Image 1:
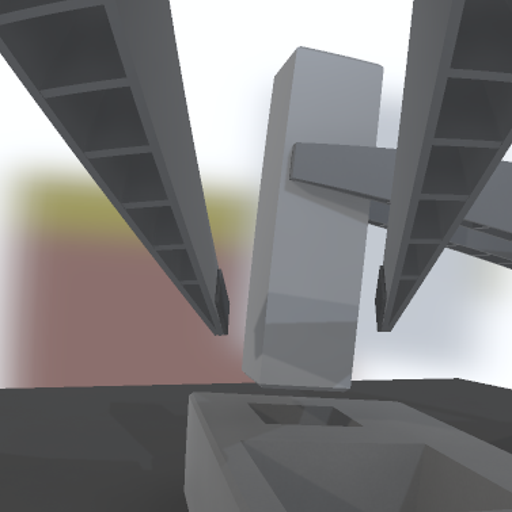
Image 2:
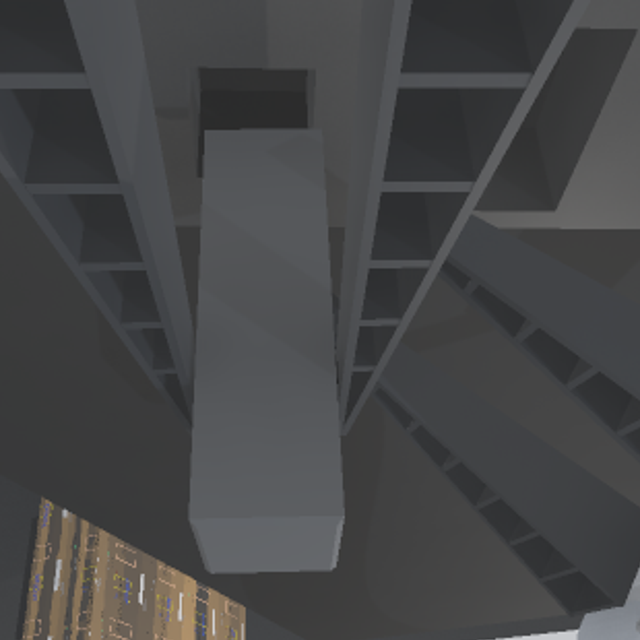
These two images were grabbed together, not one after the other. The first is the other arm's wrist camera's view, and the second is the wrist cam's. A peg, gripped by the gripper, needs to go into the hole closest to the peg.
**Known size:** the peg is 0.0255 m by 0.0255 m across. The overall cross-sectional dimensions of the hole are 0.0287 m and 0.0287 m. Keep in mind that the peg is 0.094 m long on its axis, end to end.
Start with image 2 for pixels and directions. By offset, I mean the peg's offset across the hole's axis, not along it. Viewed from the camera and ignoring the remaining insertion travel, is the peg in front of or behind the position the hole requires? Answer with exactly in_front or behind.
behind
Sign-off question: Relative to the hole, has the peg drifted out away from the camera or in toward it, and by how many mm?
Out away from the camera, 4.6 mm
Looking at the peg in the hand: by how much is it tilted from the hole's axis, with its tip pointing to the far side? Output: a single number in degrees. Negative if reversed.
0.0
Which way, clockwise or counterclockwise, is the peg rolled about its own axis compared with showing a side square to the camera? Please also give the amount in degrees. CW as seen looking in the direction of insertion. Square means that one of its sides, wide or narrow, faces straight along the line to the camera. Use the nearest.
1.5° counterclockwise
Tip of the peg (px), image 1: [292, 382]
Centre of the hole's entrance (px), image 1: [302, 414]
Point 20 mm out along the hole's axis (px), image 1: [309, 347]
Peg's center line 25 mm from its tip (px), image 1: [301, 296]
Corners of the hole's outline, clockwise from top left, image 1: [246, 402], [332, 406], [364, 426], [265, 423]
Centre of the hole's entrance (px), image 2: [252, 127]
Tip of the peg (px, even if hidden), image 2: [265, 174]
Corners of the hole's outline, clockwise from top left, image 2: [183, 67], [316, 69], [310, 178], [196, 177]
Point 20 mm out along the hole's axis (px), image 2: [252, 189]
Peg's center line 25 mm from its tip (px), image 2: [266, 255]
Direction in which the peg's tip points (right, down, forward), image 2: [-0.03, -0.91, 0.42]
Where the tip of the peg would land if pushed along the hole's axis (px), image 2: [265, 144]
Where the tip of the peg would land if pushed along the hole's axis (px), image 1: [289, 416]
